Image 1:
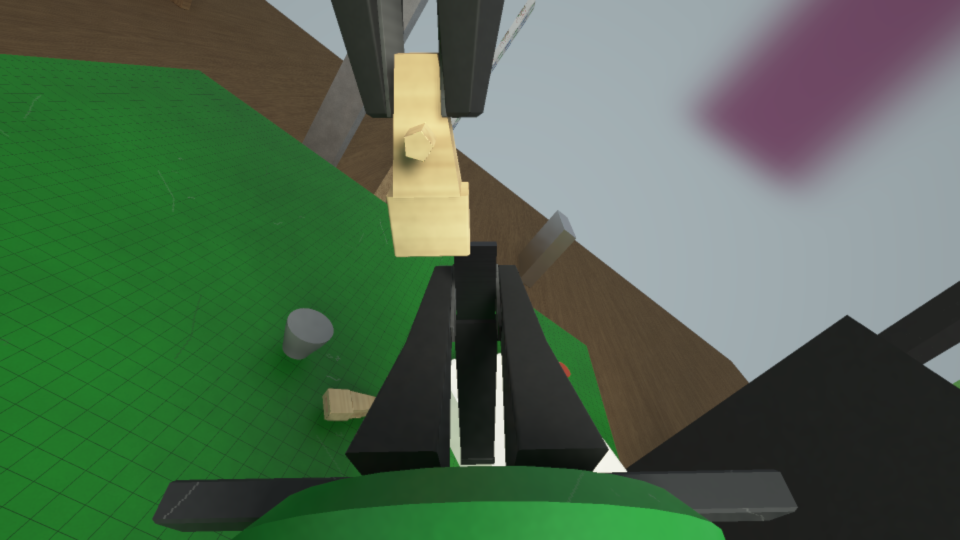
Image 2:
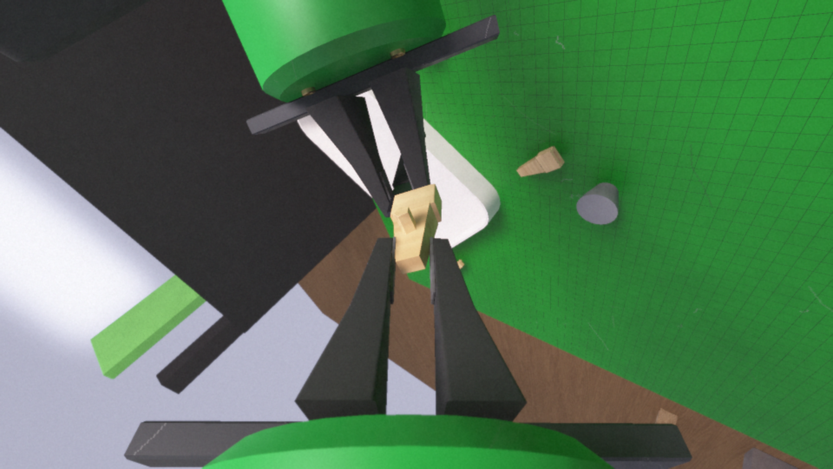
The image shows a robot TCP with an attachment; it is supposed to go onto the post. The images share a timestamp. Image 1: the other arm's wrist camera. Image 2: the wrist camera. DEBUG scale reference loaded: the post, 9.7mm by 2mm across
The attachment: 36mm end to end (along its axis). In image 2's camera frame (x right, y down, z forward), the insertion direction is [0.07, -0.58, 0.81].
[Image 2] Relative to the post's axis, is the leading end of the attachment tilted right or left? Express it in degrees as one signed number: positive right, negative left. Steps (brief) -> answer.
Leading end at [418, 198]
30 mm back along its center line: [412, 250]
If it were straight, that would be at [411, 250]
The difference has a component of 0.8 px right
At about 3.5 px/mm, that's 0.8 / 3.5 = 0.2 mm
Its back end leans asin(0.2 / 30) = 0° that way
Answer: 0
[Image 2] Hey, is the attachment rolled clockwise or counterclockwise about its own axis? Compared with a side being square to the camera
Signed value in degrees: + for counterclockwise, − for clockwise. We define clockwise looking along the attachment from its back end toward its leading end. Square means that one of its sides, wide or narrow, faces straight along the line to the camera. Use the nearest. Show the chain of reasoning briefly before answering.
Across its leading end, its midline runs from [398, 204] to [438, 192]
Square to the camera, that would run from [396, 195] to [439, 200]
So it's rolled about 27° counterclockwise
Answer: +27
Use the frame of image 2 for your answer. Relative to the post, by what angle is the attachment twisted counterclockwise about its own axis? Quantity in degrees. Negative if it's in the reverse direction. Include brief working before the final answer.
Across its leading end, its midline runs from [398, 204] to [438, 192]
Matched to the post, that would run from [398, 204] to [438, 192]
So it's rolled about 0°
Answer: 0
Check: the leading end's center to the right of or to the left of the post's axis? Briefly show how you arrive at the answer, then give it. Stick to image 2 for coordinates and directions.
Leading end at [418, 198], post at [399, 211]
Gap along the axis ≈ 1.0 mm
Pushed straight on, it lands at [418, 197]
Its miss has a component of 16.1 px right
Scale that way ≈ 2.72 px/mm
Offset = 16.1 / 2.72 = 5.9 mm
Answer: Right
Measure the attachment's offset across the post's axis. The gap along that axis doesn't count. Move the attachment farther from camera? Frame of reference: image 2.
Yes
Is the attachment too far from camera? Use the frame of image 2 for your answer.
No
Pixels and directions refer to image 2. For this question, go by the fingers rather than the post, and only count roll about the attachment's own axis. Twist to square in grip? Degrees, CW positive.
+22°
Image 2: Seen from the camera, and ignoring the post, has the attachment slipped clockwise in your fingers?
No
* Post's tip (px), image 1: [475, 243]
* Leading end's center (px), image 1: [433, 247]
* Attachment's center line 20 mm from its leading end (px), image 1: [426, 153]
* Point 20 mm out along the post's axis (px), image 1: [474, 153]
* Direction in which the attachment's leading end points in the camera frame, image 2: [0.06, -0.59, 0.81]
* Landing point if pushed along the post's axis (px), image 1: [434, 251]
